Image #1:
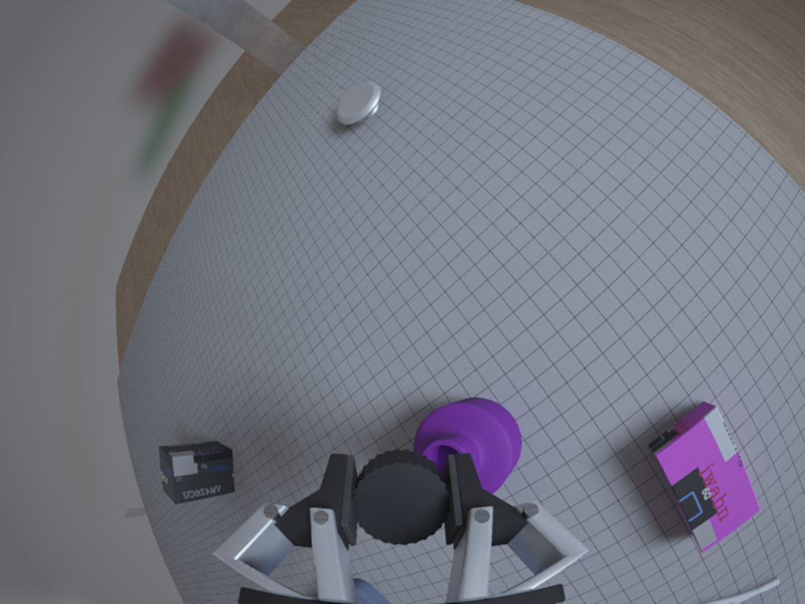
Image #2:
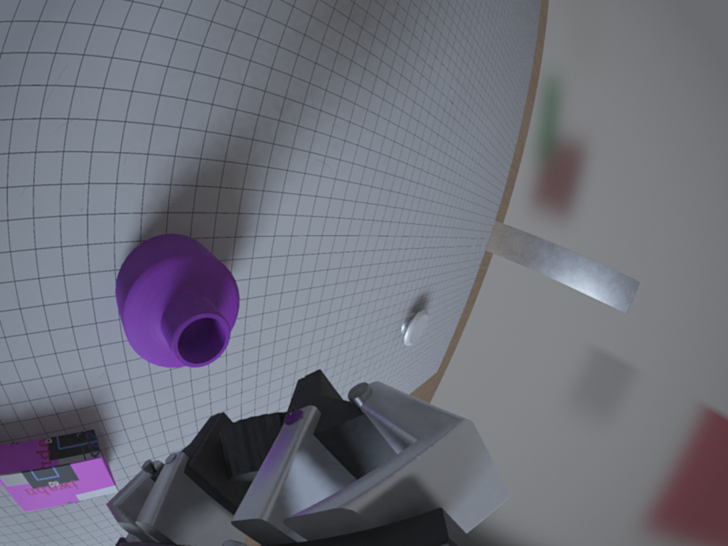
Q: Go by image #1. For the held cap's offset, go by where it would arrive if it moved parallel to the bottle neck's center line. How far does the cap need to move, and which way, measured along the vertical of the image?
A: 4.1 mm toward the bottom
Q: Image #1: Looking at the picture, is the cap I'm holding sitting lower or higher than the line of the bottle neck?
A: higher
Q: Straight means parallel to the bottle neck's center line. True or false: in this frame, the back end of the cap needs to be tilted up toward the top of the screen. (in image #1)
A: True
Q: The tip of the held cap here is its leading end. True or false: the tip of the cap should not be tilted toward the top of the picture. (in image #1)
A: True
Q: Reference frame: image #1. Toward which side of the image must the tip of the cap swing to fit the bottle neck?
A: Right
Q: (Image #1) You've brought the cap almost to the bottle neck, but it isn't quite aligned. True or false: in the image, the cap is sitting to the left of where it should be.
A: False
